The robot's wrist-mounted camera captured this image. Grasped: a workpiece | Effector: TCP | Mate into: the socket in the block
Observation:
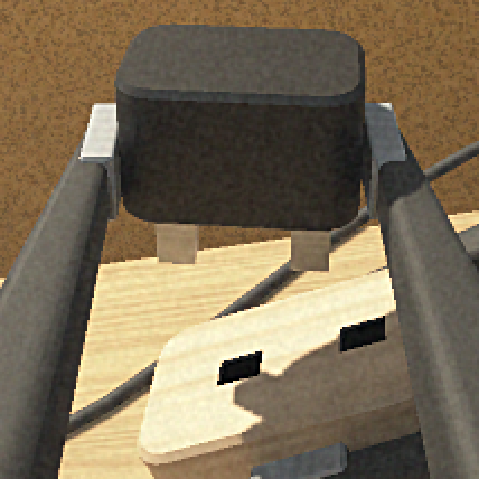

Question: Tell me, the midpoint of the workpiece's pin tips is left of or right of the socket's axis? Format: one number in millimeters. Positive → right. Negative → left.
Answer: -1.1

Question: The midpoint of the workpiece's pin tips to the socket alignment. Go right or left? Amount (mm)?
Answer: 1.1 mm right

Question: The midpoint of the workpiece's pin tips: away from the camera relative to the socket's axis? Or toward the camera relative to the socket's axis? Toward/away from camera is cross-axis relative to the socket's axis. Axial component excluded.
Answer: away

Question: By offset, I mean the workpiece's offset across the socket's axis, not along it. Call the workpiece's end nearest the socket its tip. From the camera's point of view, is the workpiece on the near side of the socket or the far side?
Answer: The far side.

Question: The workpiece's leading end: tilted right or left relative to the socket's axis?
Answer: left

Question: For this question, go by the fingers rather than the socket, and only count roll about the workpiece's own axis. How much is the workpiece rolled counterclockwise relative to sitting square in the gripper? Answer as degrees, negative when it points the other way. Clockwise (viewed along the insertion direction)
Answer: -5.4

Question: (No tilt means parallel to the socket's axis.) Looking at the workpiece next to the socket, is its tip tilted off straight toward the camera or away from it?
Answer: Its tip is tilted off away from the camera.

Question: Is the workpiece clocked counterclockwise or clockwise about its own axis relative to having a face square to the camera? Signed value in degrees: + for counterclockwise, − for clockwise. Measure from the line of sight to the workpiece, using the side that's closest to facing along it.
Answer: -5.3

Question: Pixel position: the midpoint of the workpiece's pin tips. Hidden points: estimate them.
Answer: (243, 261)

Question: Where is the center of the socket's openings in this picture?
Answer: (300, 351)

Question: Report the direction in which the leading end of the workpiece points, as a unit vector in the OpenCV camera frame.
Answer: [0.00, 0.91, 0.41]

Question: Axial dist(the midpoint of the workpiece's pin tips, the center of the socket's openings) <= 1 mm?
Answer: no

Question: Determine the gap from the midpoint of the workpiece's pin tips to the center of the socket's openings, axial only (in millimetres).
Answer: 15.5

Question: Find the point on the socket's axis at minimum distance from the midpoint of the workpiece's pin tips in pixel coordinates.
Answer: (261, 280)
